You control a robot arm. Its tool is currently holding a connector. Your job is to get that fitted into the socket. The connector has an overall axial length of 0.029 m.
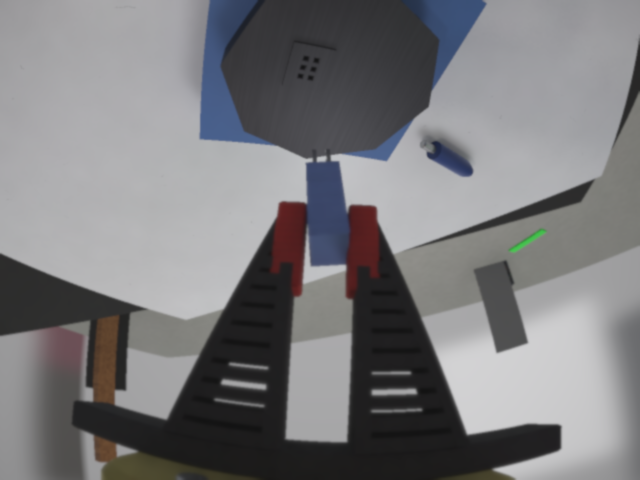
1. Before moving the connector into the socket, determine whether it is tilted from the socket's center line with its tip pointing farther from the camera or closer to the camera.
farther

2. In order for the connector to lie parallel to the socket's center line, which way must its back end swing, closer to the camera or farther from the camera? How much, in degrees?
8° farther
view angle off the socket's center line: 30°
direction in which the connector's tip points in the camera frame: [-0.06, -0.80, 0.60]

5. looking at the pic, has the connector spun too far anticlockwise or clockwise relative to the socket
anticlockwise

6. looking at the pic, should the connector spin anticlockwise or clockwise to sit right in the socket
clockwise
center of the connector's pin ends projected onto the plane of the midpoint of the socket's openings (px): (309, 88)
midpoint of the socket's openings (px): (308, 68)
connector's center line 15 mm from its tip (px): (324, 201)

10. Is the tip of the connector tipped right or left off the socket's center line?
right
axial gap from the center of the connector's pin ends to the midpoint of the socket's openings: 35.4 mm
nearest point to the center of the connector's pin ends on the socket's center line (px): (320, 138)
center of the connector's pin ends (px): (321, 161)
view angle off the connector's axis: 38°

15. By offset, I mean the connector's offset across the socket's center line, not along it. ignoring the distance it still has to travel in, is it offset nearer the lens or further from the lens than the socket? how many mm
further from the lens, 8.3 mm

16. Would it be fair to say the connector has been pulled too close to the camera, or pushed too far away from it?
pushed
